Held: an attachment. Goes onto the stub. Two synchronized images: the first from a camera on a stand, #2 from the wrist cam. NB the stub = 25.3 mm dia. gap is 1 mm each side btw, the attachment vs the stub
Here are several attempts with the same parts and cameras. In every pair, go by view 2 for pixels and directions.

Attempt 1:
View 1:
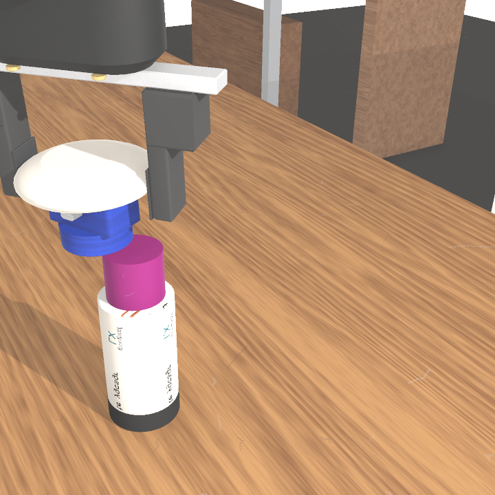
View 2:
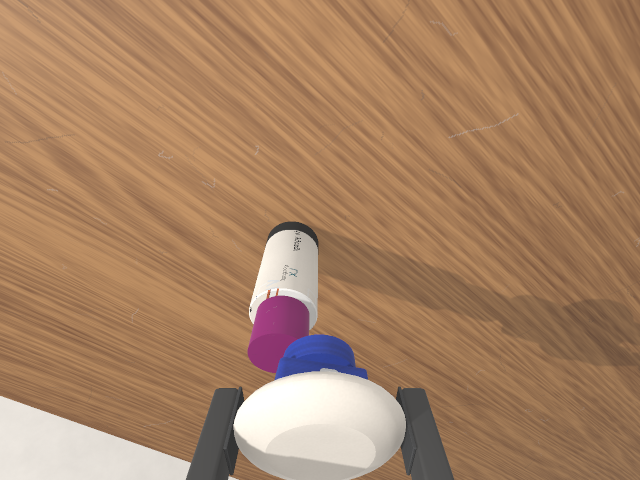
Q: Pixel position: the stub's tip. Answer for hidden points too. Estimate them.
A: [277, 354]

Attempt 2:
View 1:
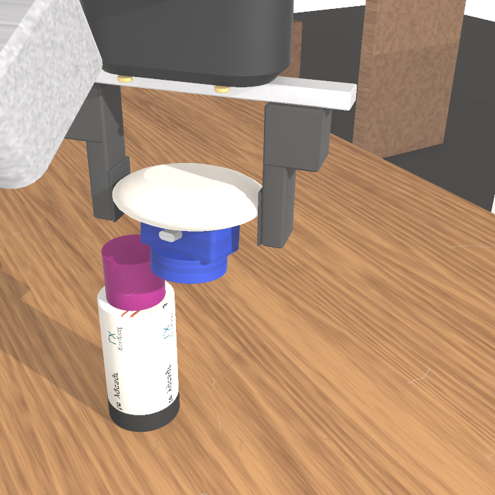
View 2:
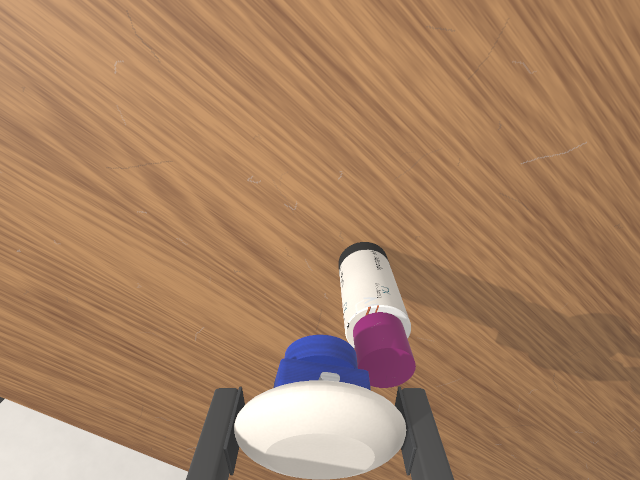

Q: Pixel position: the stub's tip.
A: [386, 368]

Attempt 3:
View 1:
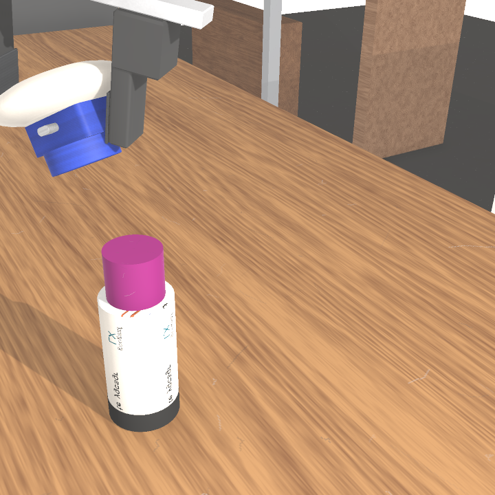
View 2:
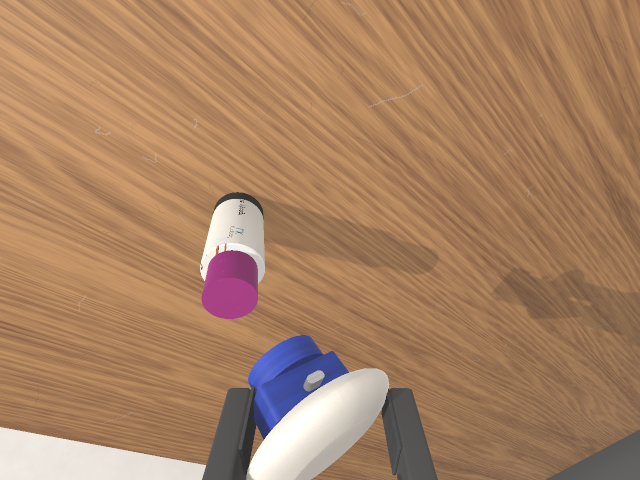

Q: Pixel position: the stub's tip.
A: [230, 299]

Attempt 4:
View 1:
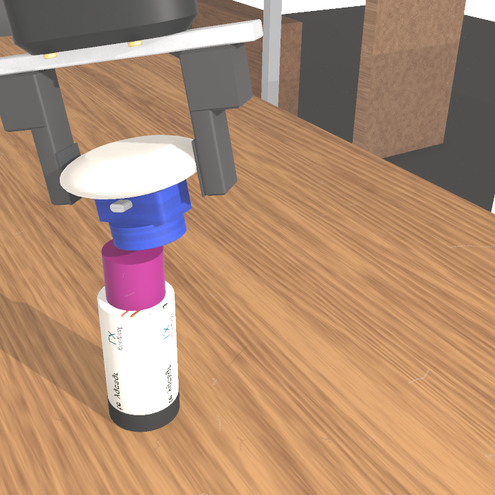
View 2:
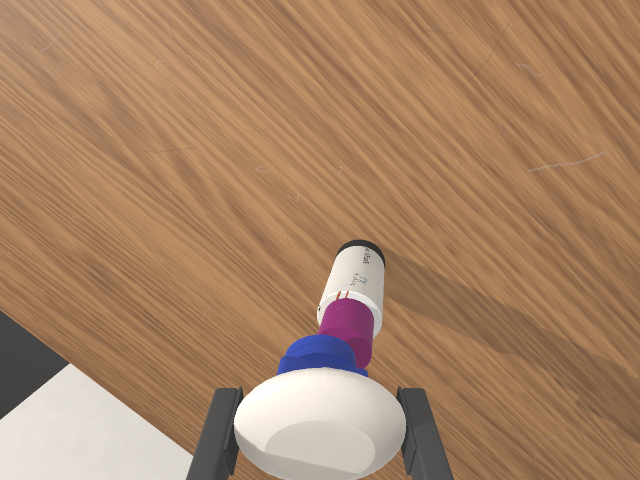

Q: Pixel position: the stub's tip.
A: [342, 350]

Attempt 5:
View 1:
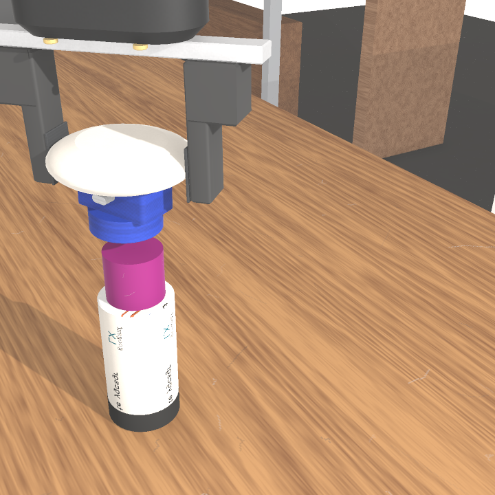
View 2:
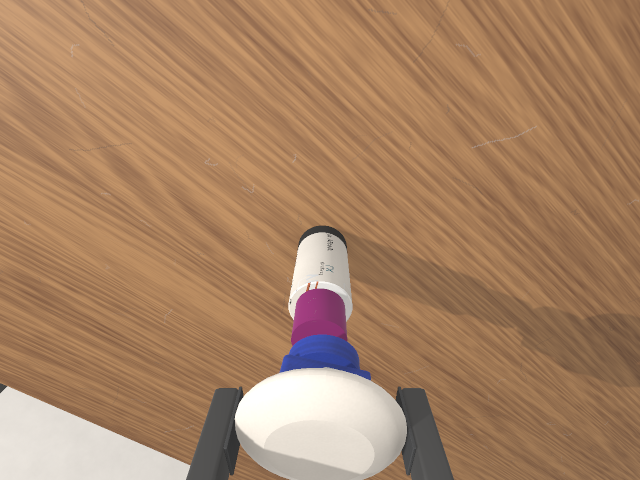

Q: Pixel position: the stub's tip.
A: [319, 341]
